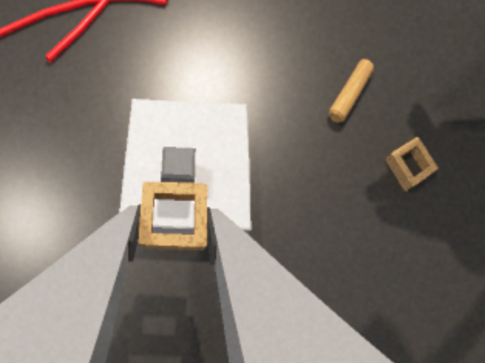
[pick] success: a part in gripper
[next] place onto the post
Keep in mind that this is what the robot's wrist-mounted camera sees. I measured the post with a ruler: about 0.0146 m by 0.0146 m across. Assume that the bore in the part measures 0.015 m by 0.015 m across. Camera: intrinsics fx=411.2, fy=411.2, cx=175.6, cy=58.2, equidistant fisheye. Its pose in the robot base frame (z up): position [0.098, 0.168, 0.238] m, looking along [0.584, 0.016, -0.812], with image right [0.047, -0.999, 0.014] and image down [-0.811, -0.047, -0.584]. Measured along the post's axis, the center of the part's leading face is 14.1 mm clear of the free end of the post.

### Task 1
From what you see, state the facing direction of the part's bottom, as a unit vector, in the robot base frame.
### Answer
[0.00, 0.00, -1.00]
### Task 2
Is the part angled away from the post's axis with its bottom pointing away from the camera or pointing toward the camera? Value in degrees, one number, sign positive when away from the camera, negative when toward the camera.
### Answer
0
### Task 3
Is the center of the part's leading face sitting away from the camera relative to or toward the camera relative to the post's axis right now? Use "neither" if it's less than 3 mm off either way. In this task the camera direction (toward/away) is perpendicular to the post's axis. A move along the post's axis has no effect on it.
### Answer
Toward
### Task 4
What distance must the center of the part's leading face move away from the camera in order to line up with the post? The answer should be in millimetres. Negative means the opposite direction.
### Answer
29.2
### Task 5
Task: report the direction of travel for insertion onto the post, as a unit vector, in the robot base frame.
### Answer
[0.00, 0.00, -1.00]
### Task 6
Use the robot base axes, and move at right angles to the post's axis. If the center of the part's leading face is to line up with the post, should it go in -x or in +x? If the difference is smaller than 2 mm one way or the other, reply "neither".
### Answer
+x
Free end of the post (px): [178, 161]
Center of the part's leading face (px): [173, 219]
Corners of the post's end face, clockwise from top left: [165, 148], [192, 149], [192, 175], [163, 173]
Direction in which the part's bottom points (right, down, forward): [-0.01, 0.58, 0.81]
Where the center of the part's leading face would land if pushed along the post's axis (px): [173, 227]
